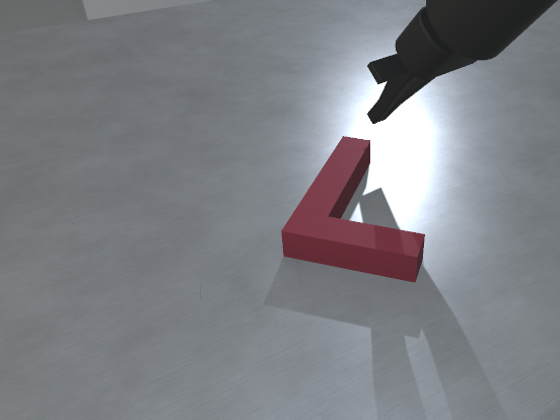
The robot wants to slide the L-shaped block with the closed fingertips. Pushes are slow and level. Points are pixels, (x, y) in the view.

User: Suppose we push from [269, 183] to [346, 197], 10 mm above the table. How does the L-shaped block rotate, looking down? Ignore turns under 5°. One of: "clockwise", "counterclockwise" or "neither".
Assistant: clockwise
